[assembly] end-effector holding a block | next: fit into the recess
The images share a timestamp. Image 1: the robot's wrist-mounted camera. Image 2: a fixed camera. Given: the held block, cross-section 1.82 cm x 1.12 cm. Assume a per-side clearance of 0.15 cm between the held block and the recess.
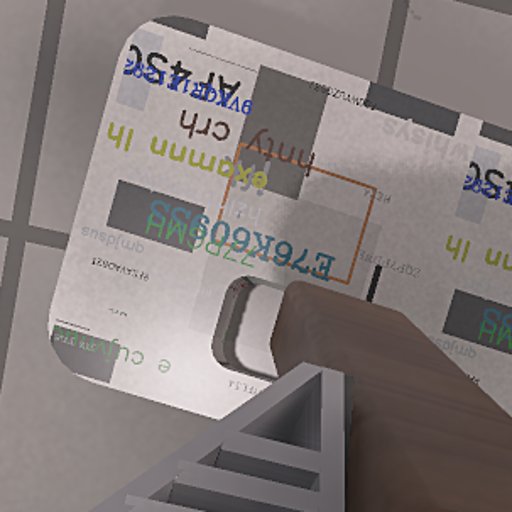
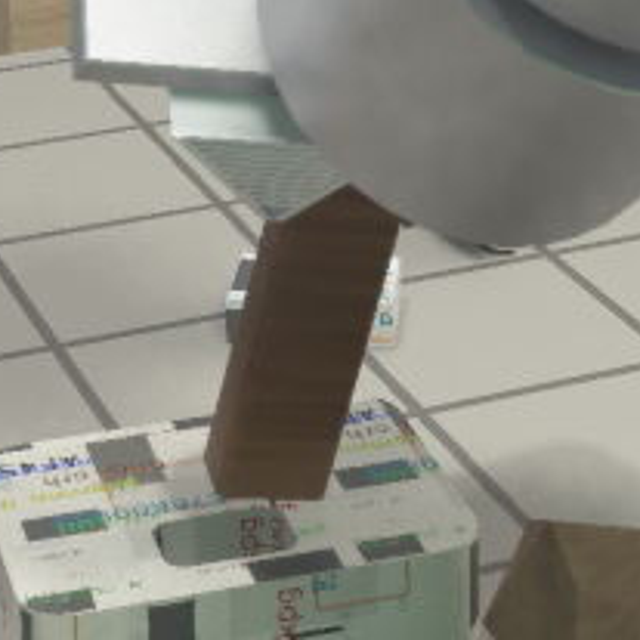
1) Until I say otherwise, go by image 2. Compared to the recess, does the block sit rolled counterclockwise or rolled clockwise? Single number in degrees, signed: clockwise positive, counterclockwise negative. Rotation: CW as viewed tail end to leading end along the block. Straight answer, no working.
0.0
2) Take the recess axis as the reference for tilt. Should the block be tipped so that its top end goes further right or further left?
left
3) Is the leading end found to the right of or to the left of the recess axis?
right
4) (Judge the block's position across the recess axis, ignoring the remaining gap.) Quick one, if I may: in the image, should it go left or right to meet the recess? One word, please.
left
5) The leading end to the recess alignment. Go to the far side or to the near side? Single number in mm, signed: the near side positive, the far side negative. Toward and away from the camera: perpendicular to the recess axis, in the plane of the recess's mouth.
4.3
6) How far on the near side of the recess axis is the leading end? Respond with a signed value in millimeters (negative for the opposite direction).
-4.3
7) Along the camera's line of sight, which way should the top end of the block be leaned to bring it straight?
Away from the camera
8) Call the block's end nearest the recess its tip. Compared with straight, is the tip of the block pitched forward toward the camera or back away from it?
The tip is pitched back away from the camera.
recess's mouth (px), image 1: (288, 337)
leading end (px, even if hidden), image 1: (339, 333)
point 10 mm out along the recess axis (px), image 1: (284, 335)
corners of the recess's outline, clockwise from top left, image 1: (232, 269), (370, 313), (343, 404), (205, 362)
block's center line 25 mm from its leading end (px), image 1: (367, 378)
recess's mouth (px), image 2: (224, 536)
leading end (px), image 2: (262, 479)
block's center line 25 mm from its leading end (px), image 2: (299, 345)
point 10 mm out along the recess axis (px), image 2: (222, 476)
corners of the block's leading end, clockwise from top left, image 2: (204, 457), (305, 461), (321, 501), (218, 498)
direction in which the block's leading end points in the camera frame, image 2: [-0.22, 0.92, 0.33]
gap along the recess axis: 7.0 mm
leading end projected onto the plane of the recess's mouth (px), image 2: (264, 520)
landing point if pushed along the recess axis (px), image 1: (339, 335)
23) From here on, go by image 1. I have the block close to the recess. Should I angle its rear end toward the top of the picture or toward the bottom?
Top
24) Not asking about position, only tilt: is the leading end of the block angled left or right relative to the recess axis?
left
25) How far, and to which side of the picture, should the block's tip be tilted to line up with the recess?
7.9° to the right
